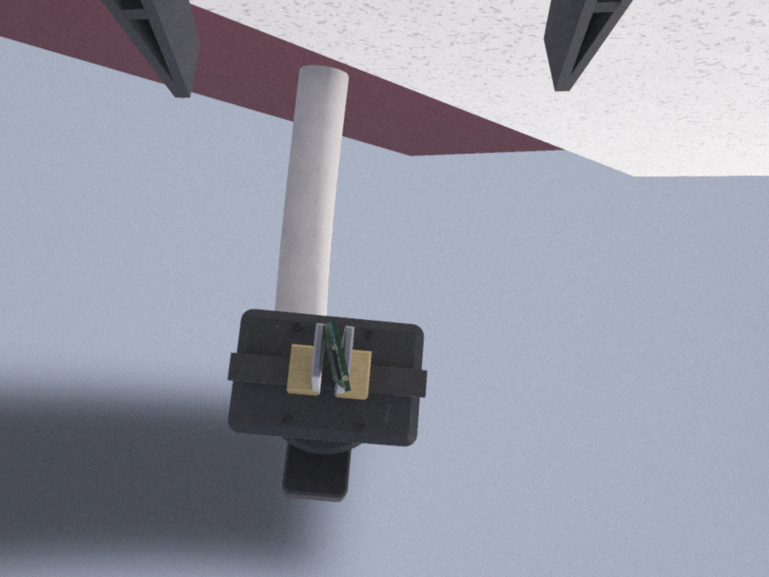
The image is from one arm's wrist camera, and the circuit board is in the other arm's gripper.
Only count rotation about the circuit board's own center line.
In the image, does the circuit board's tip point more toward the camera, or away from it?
toward
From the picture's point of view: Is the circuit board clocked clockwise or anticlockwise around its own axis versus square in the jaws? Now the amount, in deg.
17.7 deg anticlockwise
